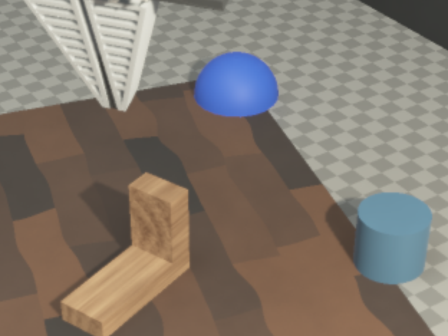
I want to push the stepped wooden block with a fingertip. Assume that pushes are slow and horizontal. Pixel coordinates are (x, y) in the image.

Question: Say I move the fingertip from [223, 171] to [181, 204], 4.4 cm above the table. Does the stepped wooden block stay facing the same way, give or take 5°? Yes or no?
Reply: No
